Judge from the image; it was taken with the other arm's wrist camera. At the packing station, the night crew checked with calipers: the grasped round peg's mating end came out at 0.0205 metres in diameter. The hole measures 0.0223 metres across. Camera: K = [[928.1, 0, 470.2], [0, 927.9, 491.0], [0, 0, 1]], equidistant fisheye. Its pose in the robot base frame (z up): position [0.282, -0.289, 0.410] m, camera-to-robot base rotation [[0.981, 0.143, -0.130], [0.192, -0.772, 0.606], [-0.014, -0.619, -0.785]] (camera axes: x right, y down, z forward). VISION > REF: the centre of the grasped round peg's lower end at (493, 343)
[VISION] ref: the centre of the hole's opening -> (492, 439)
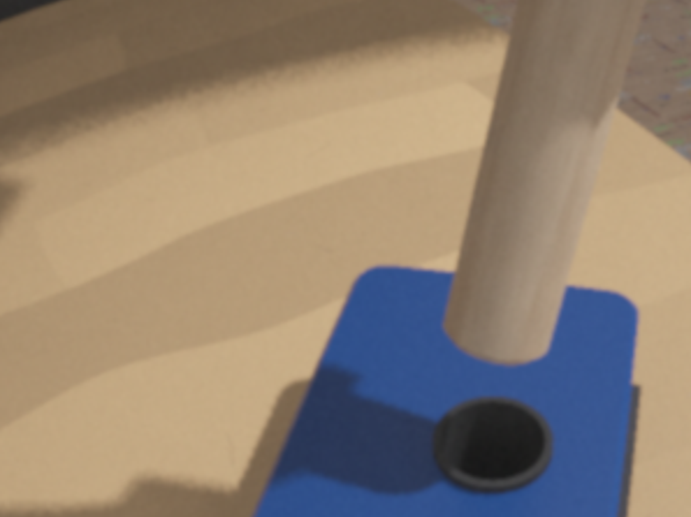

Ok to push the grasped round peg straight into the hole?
No. Swing the grasped round peg's rear end 13 degrees left and 17 degrees toward the camera, pivoting on its tip. Shift the grasped round peg 1.6 mm toward the camera. Then slide it straight in.
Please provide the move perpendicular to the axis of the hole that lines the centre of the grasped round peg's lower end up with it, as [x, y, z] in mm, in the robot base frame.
[0.3, -1.6, 0.0]
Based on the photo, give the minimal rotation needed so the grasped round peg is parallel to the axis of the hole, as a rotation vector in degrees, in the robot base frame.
[19, -10, 0]
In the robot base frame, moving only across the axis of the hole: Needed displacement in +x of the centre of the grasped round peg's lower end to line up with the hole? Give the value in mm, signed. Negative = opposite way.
0.3
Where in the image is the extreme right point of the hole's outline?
(545, 439)
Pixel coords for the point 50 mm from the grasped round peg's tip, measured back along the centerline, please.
(558, 90)
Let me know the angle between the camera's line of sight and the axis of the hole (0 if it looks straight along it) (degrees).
41 degrees
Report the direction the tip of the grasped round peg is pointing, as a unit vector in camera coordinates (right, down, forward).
[-0.21, 0.80, 0.56]
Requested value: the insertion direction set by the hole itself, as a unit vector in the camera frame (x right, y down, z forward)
[0.01, 0.62, 0.78]
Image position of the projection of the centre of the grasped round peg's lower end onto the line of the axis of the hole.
(493, 349)
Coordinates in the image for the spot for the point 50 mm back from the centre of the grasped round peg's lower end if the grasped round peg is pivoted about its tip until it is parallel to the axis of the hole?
(494, 111)
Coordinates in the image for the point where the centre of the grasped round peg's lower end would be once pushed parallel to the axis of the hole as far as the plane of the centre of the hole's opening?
(492, 433)
